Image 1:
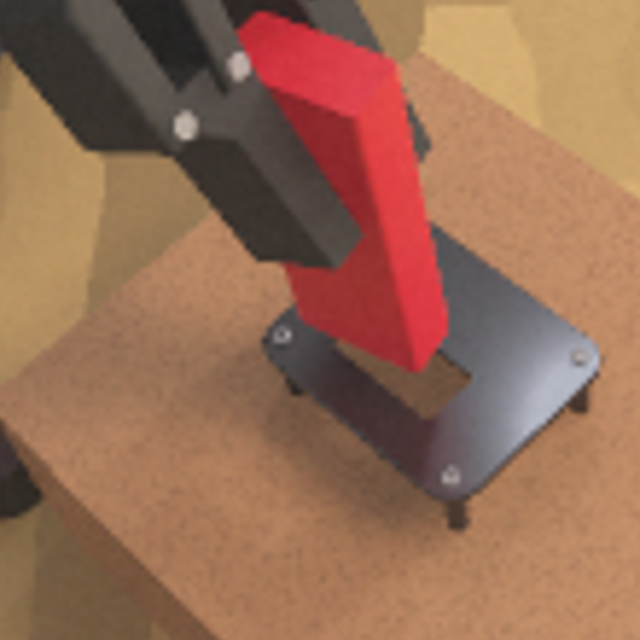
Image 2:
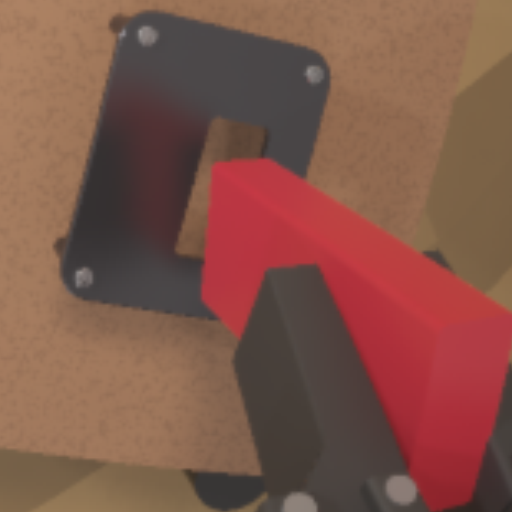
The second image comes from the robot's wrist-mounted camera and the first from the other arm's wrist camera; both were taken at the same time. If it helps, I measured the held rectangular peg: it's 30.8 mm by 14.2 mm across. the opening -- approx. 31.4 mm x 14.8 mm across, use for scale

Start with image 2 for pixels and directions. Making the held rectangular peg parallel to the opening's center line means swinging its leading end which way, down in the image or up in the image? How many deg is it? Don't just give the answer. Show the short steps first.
Leading end at [237, 231]
50 mm back along its center line: [352, 328]
If it were straight, that would be at [345, 323]
The difference has a component of 6.1 px down in the image
At about 5.66 px/mm, that's 6.1 / 5.66 = 1.1 mm
Its back end leans asin(1.1 / 50) = 1° that way, so its leading end points up in the image
So: 1 degree down

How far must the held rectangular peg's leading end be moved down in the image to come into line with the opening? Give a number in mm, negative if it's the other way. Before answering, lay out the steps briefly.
Leading end at [237, 231], opening at [223, 192]
Gap along the axis ≈ 10.0 mm
Pushed straight in, it lands at [220, 217]
Its miss has a component of 25.1 px down in the image
Scale that way ≈ 4.44 px/mm
Offset = 25.1 / 4.44 = 5.7 mm
So: -5.7

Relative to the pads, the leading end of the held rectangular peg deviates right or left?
Left

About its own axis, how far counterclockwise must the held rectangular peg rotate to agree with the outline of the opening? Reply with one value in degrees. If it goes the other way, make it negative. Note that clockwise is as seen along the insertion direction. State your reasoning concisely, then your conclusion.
Across its leading end, its midline runs from [230, 299] to [243, 160]
Matched to the opening, that would run from [215, 299] to [258, 161]
So it's rolled about 13° counterclockwise
So: -13

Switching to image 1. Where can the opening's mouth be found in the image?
[400, 358]

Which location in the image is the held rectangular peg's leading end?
[374, 322]

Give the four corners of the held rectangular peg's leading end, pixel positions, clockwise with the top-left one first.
[333, 272], [452, 325], [417, 375], [298, 320]

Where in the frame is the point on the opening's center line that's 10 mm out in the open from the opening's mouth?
[395, 333]

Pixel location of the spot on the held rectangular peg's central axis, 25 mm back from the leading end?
[355, 254]

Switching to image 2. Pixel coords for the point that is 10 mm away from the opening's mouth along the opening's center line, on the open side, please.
[240, 205]

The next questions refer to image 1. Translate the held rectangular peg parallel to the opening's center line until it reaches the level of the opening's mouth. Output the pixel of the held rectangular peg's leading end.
[379, 347]

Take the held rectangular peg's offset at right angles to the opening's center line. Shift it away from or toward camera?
Toward

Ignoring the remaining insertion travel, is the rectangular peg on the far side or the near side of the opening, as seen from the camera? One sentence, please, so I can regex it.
It is on the far side.
